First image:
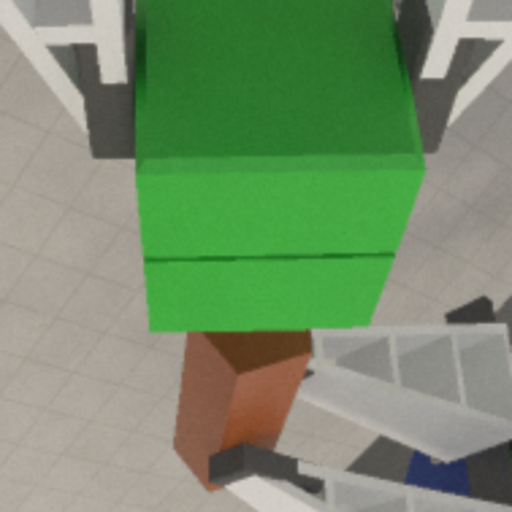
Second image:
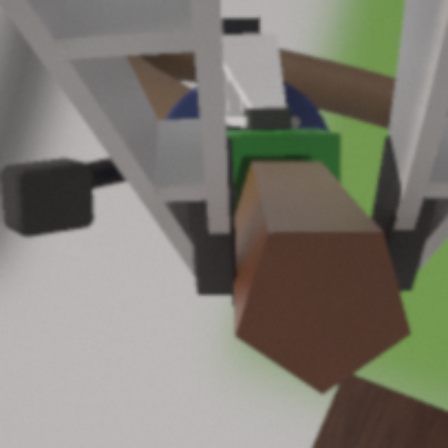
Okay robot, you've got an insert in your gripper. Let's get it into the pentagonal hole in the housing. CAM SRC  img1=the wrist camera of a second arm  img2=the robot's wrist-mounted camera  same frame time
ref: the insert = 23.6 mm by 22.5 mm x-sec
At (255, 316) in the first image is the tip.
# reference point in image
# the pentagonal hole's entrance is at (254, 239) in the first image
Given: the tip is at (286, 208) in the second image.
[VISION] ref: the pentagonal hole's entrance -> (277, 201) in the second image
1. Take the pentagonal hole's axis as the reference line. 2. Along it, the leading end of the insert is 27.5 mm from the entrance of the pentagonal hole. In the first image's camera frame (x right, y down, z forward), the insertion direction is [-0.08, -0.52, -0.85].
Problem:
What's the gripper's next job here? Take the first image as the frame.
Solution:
Swing the insert's rear end 3 degrees right and 3 degrees to the far side, pivoting on its tip. Move the insert 1.9 mm left. Then slide it straight in.
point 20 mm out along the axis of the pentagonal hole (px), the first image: (248, 294)
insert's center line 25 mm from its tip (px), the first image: (241, 373)
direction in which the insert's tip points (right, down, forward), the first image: [-0.02, -0.56, -0.83]
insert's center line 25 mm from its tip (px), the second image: (296, 233)
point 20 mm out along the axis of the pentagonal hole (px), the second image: (287, 211)
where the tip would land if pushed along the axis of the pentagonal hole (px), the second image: (273, 194)
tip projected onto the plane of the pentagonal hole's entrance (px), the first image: (265, 243)

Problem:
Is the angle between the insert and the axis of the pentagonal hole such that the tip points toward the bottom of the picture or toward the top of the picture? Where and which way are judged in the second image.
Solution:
up

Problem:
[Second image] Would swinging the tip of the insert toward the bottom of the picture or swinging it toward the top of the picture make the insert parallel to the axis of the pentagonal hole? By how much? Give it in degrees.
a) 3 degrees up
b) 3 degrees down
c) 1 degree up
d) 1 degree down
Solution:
b

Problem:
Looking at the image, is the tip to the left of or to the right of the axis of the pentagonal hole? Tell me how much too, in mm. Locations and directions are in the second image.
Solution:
1.0 mm left

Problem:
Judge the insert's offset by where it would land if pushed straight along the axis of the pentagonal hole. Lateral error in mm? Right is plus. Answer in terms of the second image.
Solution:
-1.0 mm
